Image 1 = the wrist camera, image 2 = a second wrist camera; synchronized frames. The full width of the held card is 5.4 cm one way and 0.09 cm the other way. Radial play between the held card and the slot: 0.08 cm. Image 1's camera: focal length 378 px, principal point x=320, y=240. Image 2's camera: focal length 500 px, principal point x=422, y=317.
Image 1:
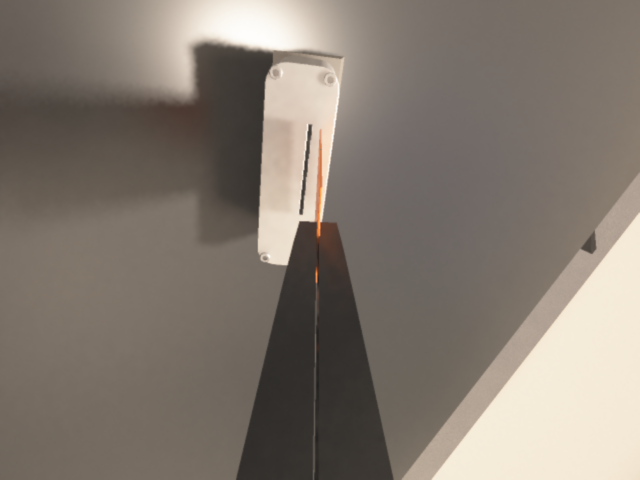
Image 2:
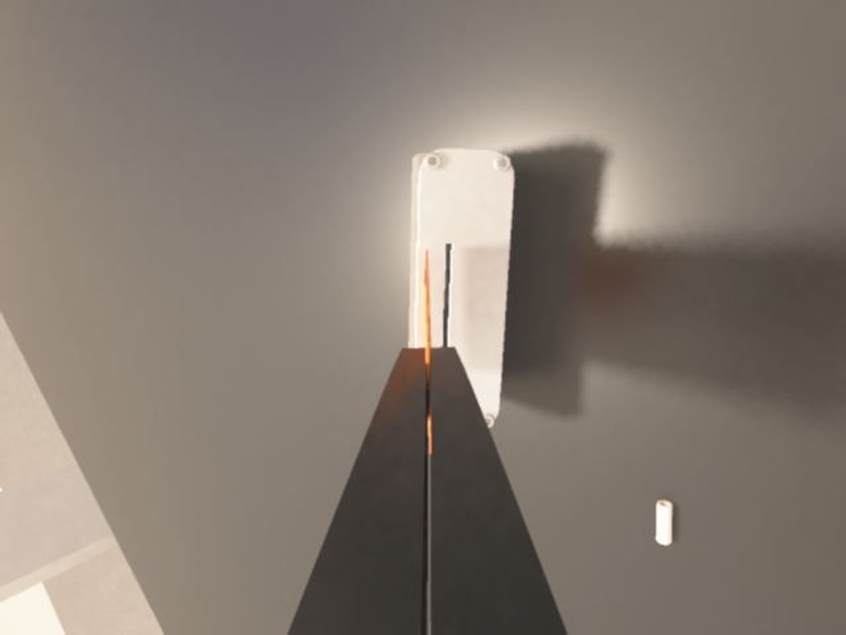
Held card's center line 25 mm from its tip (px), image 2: x=429, y=328
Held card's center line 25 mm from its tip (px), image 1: x=317, y=193
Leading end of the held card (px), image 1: x=317, y=176
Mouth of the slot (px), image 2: x=446, y=307
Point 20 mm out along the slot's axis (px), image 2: x=448, y=318
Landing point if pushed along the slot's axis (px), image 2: x=429, y=309
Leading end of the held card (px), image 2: x=429, y=313

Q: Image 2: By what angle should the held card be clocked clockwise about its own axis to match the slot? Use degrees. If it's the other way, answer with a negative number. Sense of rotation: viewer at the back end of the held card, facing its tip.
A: 3.6

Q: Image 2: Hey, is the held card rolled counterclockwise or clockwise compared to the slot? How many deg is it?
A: Counterclockwise, 3.6 deg

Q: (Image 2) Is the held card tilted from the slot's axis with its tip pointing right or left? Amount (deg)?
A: 0.0 deg
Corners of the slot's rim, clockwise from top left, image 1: x=307, y=124, x=312, y=124, x=302, y=215, x=298, y=214
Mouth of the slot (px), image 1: x=305, y=172
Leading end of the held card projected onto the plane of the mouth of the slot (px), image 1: x=317, y=172
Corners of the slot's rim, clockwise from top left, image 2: x=446, y=243, x=452, y=243, x=447, y=368, x=441, y=368

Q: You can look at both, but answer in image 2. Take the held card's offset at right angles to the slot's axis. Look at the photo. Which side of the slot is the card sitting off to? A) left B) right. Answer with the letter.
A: A

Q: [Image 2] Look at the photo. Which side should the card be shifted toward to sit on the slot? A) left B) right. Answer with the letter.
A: B
